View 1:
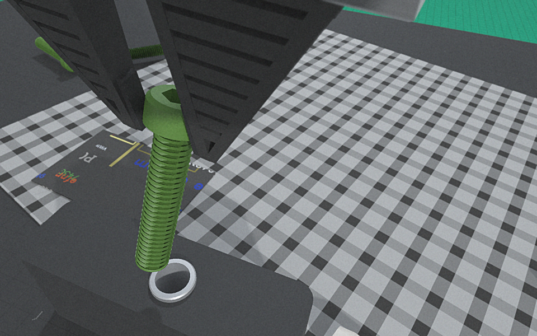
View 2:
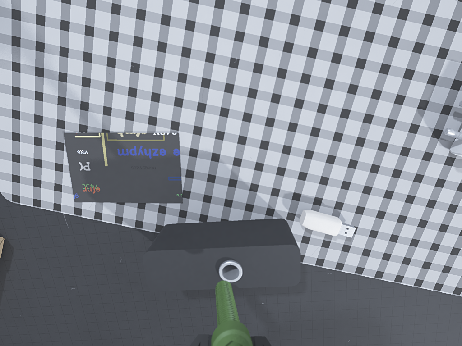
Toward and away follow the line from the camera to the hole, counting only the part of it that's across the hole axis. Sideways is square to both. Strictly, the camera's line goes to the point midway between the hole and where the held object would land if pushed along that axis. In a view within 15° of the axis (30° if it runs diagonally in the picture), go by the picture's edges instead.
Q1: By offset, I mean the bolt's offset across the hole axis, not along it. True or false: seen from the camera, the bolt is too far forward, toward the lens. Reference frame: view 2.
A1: False
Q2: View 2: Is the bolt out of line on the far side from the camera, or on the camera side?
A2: On the far side from the camera, 3.1 mm.
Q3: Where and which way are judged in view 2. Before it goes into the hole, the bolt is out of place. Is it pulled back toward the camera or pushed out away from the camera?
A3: Pushed out
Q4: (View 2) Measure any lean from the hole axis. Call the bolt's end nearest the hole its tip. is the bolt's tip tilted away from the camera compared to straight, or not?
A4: yes
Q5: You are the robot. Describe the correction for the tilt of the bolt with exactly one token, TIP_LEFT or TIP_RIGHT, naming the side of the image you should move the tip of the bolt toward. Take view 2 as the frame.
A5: TIP_RIGHT
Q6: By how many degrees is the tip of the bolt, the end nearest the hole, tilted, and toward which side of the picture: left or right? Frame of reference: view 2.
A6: 6° to the left
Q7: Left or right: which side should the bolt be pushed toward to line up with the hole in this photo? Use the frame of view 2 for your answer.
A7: right
